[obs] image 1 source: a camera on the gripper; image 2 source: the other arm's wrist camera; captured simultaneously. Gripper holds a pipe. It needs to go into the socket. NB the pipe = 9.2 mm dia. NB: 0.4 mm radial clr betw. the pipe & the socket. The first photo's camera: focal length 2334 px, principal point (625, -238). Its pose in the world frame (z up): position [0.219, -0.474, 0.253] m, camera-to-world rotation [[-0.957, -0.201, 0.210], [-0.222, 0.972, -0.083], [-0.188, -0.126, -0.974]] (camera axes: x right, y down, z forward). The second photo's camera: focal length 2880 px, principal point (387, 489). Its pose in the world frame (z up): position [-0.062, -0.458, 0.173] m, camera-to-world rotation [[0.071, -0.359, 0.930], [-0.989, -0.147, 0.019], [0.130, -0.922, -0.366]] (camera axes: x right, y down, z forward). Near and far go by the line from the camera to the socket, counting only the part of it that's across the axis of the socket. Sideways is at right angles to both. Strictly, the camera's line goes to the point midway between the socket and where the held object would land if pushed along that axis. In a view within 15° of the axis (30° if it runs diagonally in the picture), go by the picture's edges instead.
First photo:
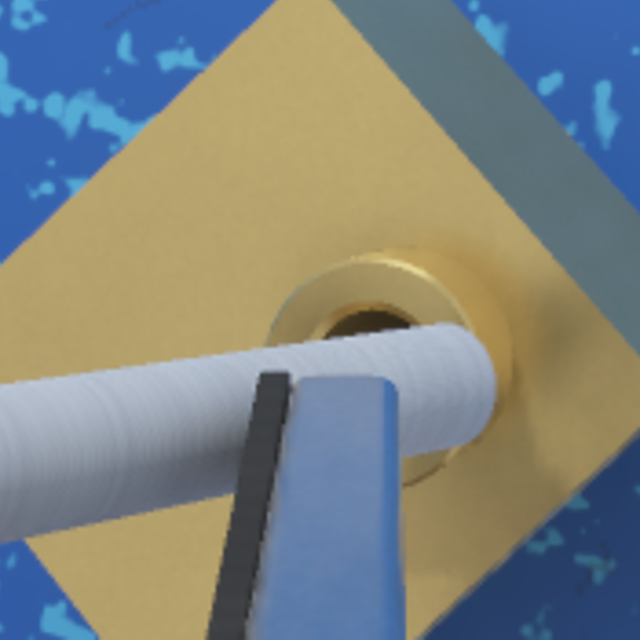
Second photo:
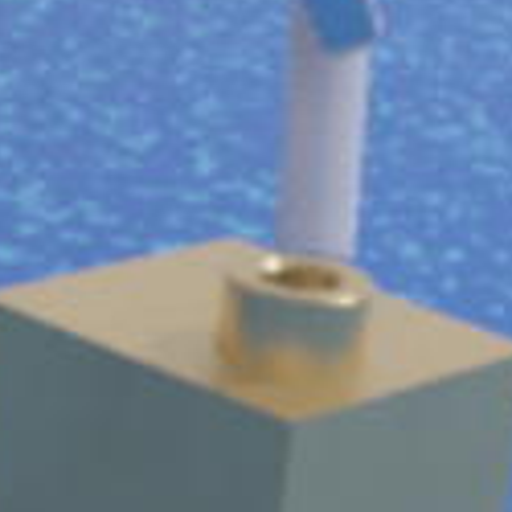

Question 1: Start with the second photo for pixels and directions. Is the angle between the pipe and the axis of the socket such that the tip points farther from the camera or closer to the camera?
Closer
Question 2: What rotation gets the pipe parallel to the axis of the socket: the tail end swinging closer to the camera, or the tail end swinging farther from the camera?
Closer
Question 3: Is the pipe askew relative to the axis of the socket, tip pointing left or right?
Right
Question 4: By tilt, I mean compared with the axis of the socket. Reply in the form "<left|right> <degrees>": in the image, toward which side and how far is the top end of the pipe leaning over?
left 3
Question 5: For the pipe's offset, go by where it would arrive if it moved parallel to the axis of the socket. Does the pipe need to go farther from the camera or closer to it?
Farther from the camera, by 7.6 mm.
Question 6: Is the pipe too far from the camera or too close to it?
Too close to the camera, by 7.6 mm.
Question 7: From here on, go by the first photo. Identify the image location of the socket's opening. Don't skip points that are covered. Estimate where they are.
(370, 374)
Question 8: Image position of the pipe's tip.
(447, 384)
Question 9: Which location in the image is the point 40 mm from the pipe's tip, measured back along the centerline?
(64, 452)
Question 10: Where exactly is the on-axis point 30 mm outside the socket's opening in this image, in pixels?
(238, 432)
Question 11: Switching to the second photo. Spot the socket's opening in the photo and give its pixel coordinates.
(299, 275)
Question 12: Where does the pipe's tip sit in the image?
(313, 255)
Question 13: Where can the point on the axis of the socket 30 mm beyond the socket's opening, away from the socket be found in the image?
(330, 30)
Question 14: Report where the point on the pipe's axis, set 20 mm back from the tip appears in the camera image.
(326, 84)
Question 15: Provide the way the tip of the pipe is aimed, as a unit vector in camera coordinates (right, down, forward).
[-0.07, 1.00, 0.00]
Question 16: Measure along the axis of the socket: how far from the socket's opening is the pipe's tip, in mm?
5.0 mm
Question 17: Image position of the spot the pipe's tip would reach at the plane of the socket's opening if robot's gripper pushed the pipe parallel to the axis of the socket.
(308, 296)
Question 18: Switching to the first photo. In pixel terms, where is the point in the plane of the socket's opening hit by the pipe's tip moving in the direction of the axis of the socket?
(463, 376)
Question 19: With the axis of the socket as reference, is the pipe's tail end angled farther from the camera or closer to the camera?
Farther
